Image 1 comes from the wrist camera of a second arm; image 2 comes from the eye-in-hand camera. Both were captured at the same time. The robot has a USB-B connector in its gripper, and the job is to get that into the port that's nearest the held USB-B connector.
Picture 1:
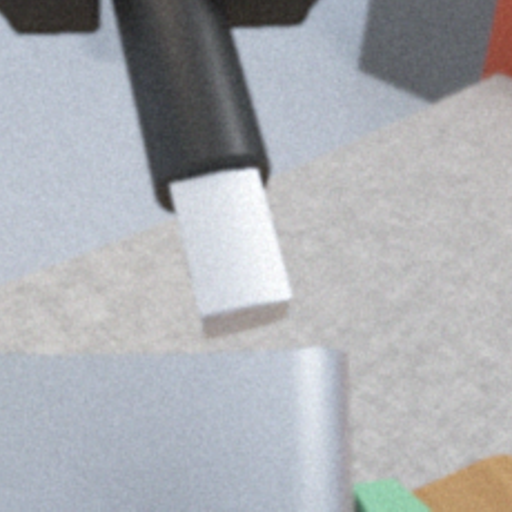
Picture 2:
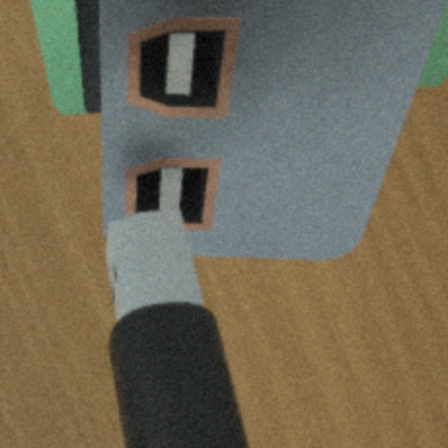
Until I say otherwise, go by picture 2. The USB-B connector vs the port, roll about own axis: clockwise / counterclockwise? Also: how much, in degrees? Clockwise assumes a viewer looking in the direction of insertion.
clockwise, 3°
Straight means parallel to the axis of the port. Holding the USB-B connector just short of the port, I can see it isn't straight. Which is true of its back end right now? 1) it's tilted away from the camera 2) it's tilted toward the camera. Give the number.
1
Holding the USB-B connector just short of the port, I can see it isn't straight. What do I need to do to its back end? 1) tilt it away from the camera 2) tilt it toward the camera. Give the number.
2
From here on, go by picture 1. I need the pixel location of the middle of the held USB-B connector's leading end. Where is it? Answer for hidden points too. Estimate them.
(246, 320)
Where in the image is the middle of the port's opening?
(210, 396)
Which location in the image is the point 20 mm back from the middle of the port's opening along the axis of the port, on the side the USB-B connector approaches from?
(204, 163)
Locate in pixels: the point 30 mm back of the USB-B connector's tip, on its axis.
(170, 18)
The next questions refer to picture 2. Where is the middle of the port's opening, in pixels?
(170, 195)
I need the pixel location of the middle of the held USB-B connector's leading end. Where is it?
(140, 235)
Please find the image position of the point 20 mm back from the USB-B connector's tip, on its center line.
(176, 404)
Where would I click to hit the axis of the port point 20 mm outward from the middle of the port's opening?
(169, 342)
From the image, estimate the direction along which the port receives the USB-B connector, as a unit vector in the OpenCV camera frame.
[0.08, -0.80, 0.60]
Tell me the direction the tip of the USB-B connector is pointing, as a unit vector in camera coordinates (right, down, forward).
[-0.12, -0.84, 0.53]
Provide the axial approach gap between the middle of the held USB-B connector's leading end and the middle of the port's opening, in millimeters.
6.2 mm
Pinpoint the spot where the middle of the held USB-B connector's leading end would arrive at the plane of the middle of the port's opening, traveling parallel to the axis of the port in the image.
(142, 195)
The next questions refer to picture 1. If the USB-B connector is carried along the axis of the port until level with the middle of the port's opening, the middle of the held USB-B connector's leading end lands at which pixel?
(248, 394)
